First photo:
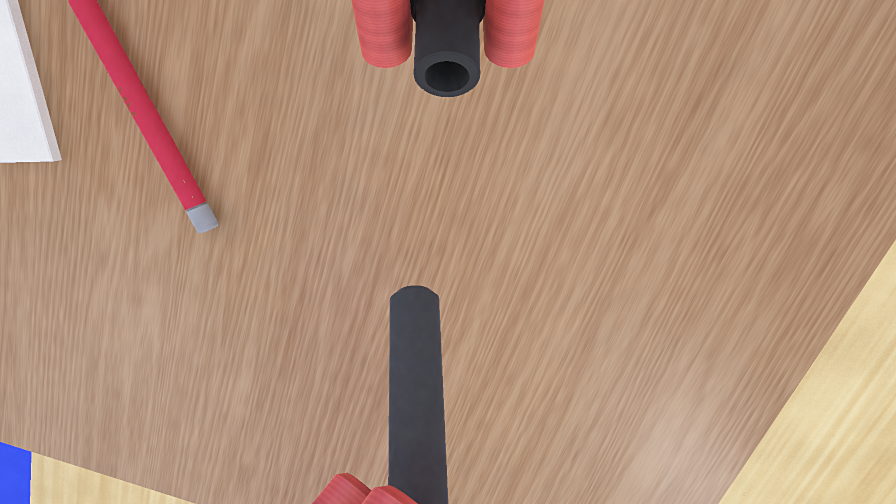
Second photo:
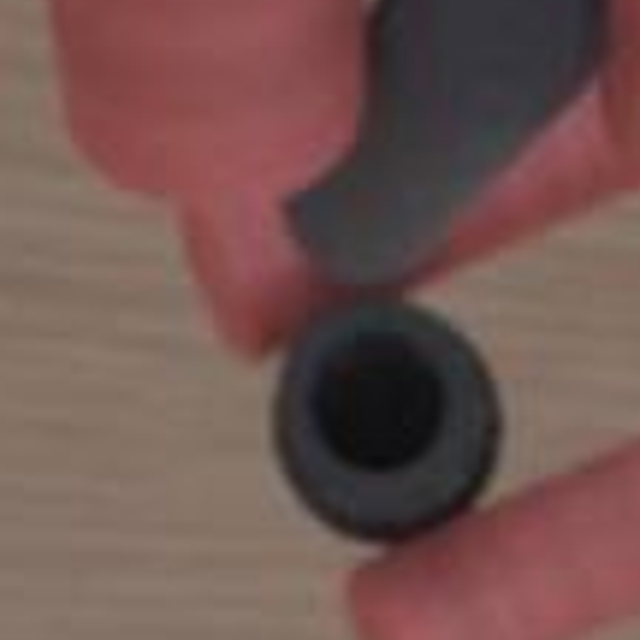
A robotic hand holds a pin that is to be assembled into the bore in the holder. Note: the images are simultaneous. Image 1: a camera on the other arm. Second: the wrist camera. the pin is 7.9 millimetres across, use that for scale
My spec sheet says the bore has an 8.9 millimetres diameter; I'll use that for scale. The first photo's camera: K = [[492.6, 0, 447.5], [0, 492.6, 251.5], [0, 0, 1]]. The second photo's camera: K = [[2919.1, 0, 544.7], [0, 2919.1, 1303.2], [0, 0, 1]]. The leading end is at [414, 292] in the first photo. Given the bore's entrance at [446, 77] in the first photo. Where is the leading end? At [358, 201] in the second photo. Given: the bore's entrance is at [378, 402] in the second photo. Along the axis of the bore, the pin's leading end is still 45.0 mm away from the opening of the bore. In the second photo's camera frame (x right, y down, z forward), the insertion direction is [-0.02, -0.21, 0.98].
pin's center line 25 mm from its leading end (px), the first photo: [417, 460]
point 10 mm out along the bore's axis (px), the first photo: [446, 119]
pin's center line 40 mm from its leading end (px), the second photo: [497, 16]
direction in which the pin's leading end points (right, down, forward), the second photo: [-0.18, -0.20, 0.96]
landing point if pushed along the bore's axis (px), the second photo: [387, 312]
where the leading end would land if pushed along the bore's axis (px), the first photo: [422, 66]
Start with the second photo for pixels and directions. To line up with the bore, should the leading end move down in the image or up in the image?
down
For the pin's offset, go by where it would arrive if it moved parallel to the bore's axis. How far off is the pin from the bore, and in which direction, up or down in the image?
5.5 mm up
